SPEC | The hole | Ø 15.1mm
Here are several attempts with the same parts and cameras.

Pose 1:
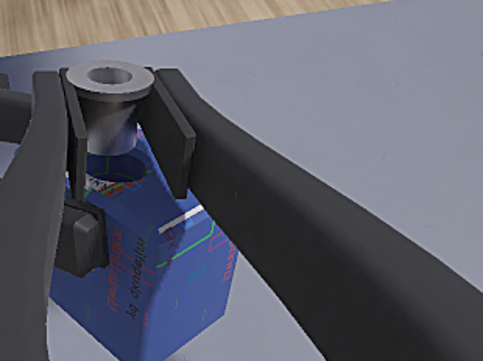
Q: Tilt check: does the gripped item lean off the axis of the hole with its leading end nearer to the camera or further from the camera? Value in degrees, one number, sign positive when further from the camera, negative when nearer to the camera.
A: 0
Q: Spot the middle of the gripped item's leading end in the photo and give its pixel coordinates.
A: (104, 140)
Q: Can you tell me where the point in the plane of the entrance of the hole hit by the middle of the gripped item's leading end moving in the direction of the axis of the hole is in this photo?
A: (103, 159)

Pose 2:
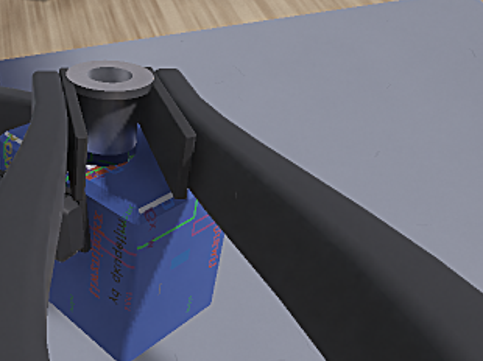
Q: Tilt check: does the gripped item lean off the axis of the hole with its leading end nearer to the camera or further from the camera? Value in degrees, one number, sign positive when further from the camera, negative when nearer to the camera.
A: 0
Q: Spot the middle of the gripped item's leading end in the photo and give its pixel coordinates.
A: (104, 140)
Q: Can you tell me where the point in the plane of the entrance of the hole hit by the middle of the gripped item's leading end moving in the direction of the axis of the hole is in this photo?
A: (104, 146)

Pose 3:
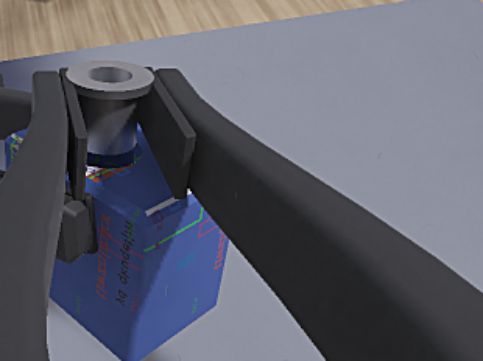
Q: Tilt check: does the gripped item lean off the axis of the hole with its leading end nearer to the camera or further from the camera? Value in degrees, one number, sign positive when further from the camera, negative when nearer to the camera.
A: 0
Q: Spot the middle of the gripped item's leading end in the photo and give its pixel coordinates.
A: (104, 140)
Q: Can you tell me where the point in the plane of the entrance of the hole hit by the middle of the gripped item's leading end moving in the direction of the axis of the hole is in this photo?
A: (104, 149)
